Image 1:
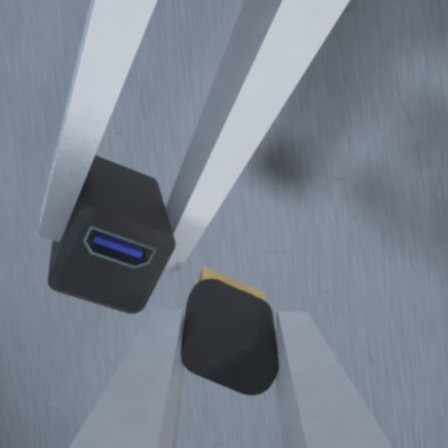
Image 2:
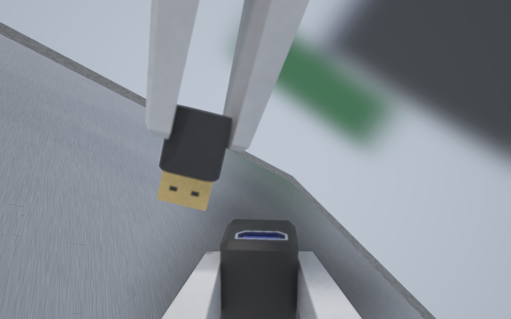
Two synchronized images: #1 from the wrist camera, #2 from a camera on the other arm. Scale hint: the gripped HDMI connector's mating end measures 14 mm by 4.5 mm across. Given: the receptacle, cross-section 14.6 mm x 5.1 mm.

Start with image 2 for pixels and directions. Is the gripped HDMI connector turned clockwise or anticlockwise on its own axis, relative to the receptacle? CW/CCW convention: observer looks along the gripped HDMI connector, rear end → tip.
Anticlockwise

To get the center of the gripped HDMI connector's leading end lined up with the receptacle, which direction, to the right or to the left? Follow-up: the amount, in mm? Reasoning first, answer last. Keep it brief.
Tip at (183, 203), receptacle at (261, 235)
Gap along the axis ≈ 11.3 mm
Pushed straight in, it lands at (184, 240)
Its miss has a component of 77.1 px to the left
Scale that way ≈ 3.36 px/mm
Offset = 77.1 / 3.36 = 22.9 mm
=> 22.9 mm right

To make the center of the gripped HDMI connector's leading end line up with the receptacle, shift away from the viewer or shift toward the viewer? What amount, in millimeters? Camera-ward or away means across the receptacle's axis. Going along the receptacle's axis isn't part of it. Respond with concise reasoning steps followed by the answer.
Image 2: tip at (183, 203), receptacle at (261, 235)
Image 1: tip at (229, 287), receptacle at (118, 249)
Let g be the gap along the axis, d the offset away from image 2's camera, and s the offset to the right in image 2
s ≈ -22.9 mm
In image 2 it looks 8.7 mm out along the axis: 0.92 g + 0.39 d + 0.05 s = 8.7
In image 1 it looks 10.8 mm out along the axis: 0.47 g + 0.83 d - 0.3 s = 10.8
Solving: g = 11.4 mm, d = -1.7 mm
=> 1.7 mm away
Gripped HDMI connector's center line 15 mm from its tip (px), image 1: (229, 324)
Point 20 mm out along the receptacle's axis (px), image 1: (123, 299)
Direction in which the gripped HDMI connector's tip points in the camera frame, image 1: [0.02, -0.24, 0.97]
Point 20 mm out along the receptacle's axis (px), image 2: (261, 171)
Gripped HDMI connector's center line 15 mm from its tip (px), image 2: (193, 153)
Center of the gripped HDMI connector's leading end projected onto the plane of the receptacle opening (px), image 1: (218, 261)
